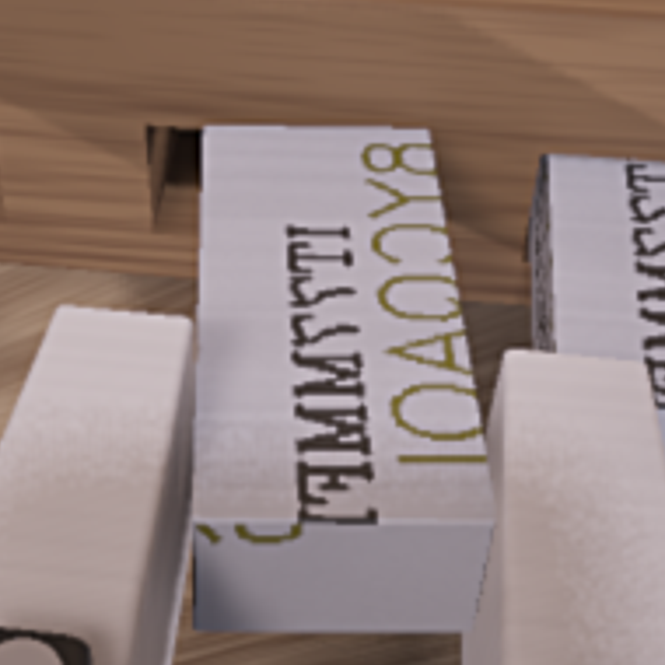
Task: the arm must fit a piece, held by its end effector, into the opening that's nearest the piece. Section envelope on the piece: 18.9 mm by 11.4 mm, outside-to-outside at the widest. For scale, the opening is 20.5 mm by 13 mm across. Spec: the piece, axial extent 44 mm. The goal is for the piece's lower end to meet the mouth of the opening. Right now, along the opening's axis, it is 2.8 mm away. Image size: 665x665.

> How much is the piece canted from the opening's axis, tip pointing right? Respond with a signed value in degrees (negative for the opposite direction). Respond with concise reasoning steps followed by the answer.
Tip at (312, 180)
30 mm back along its center line: (329, 427)
If it were straight, that would be at (275, 448)
The difference has a component of 48.7 px right
At about 13.91 px/mm, that's 48.7 / 13.91 = 3.5 mm
Its back end leans asin(3.5 / 30) = 7° that way, so its tip points left
Answer: -7

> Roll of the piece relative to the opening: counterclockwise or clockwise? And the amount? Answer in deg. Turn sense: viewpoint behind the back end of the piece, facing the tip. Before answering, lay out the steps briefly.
Across its tip, its midline runs from (204, 179) to (420, 182)
Matched to the opening, that would run from (204, 181) to (420, 180)
So it's rolled about 1° clockwise
Answer: 1 degree clockwise

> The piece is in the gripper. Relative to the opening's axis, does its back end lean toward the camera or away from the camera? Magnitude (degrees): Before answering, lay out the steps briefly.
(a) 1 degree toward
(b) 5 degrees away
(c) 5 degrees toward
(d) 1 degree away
If it were straight, the piece would be seen about 41° from end-on
It's seen about 36° from end-on
Its back end leans 41 - 36 = 5° toward the camera, so its tip points away from the camera
Answer: c

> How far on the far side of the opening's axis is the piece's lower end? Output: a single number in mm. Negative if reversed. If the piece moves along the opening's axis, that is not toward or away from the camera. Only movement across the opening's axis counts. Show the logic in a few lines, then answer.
Tip at (312, 180), opening at (260, 189)
Gap along the axis ≈ 2.8 mm
Pushed straight in, it lands at (315, 160)
Its miss has a component of 37.4 px toward the camera
Scale that way ≈ 8.55 px/mm
Offset = 37.4 / 8.55 = 4.4 mm
Answer: -4.4

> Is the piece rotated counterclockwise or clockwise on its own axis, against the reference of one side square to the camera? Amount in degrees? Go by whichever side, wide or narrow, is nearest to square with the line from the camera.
6 degrees clockwise

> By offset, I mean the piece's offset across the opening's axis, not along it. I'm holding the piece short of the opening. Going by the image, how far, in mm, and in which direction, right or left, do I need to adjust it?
4.4 mm, left

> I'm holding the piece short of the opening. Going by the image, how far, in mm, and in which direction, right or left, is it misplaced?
4.4 mm, right

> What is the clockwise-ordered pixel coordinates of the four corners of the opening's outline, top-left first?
(144, 124), (377, 141), (369, 250), (152, 233)

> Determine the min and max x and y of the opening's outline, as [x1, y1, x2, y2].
[144, 124, 377, 250]

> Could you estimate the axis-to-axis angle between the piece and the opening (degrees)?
9
